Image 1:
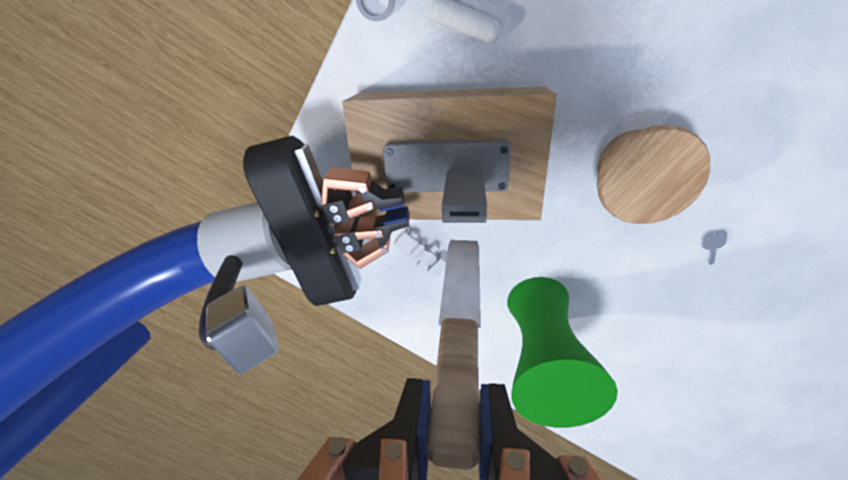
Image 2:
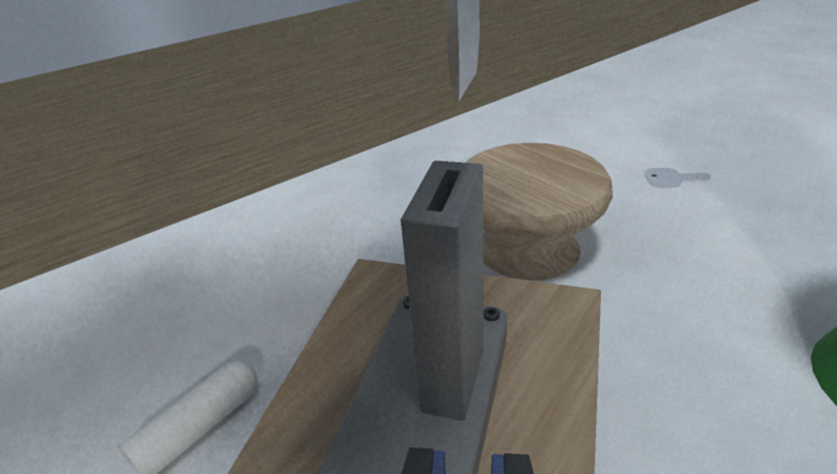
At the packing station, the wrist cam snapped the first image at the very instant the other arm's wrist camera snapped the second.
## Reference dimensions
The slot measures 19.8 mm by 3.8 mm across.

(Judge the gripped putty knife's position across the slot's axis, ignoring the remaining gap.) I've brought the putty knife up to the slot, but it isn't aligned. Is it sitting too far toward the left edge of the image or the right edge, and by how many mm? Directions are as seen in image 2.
The right edge, 6 mm
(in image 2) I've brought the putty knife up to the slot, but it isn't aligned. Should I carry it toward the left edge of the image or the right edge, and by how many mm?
The left edge, 6 mm
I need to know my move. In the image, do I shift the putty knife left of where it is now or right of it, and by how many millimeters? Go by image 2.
Left of it, 6 mm
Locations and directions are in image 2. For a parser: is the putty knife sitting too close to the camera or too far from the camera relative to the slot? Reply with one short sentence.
It is too close to the camera.
